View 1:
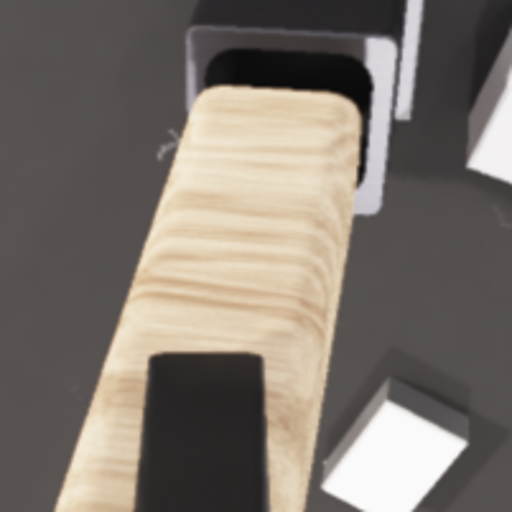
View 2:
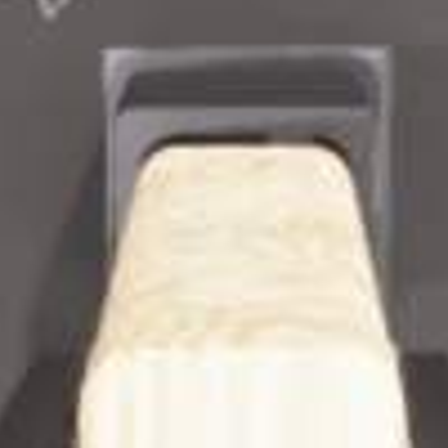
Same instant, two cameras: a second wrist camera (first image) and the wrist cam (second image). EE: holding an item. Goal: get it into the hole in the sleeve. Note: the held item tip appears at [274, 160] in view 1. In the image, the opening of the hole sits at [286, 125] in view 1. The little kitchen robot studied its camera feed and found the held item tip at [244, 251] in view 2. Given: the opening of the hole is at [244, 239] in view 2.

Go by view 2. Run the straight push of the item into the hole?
Yes. It's lined up and straight, so guide it straight in.
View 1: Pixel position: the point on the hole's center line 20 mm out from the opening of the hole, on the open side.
[267, 202]
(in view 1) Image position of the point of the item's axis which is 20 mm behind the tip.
[253, 243]
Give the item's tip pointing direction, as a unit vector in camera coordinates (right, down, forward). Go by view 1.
[0.23, -0.69, 0.69]
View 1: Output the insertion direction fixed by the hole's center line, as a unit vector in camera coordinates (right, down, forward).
[0.23, -0.68, 0.69]
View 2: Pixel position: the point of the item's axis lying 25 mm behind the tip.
[243, 303]
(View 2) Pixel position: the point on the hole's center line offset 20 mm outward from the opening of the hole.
[245, 277]
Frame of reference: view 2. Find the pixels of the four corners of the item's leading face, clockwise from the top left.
[141, 151], [346, 151], [344, 350], [143, 350]
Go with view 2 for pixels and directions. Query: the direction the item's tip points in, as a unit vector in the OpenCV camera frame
[0.00, -0.27, 0.96]
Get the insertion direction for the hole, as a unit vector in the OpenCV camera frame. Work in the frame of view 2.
[0.00, -0.27, 0.96]
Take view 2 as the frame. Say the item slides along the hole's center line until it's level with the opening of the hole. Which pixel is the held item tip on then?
[243, 234]
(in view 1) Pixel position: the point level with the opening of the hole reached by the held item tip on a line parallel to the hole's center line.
[283, 125]
